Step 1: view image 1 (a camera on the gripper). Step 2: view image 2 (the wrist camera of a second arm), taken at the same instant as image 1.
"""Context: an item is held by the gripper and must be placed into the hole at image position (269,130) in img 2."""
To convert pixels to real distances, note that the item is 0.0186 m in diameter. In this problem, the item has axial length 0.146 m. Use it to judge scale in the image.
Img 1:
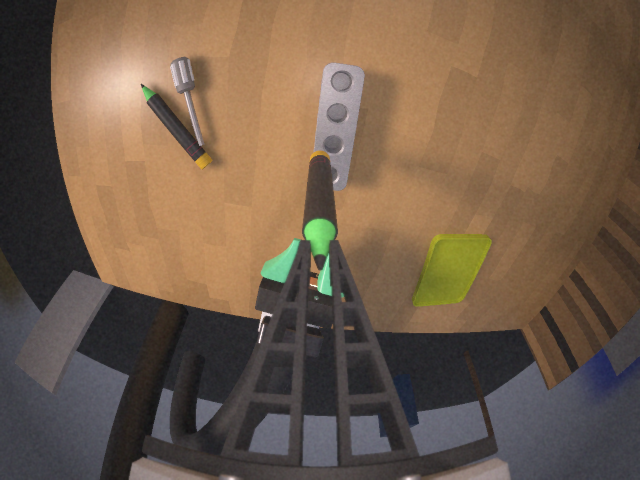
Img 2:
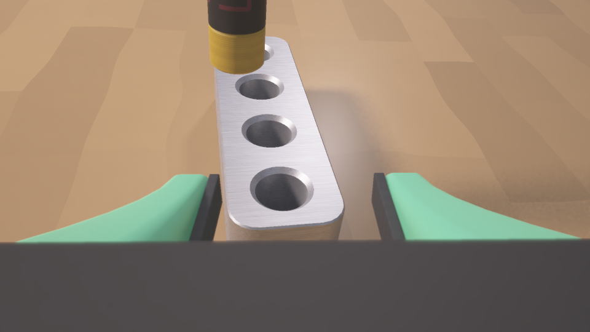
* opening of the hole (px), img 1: (333, 145)
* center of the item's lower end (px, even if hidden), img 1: (320, 159)
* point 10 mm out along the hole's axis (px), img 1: (334, 148)
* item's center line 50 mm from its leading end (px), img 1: (320, 180)
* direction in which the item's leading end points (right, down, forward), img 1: [0.00, -0.60, 0.80]
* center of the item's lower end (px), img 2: (237, 62)
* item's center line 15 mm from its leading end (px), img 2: (237, 20)
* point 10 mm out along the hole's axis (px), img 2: (270, 109)
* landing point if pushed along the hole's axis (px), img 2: (237, 140)
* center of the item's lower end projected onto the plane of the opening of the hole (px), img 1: (320, 149)

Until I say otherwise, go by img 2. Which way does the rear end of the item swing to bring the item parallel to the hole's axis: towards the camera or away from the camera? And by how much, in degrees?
0.0 deg

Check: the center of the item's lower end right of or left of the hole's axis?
left

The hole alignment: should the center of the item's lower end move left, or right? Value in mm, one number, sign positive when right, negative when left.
12.7

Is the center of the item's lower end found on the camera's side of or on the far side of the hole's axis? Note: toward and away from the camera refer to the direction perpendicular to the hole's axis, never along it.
camera's side

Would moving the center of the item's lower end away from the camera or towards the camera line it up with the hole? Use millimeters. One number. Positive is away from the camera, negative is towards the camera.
7.7

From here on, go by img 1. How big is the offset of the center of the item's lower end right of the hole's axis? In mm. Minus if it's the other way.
-14.5

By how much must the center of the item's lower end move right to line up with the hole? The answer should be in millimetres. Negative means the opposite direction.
14.5
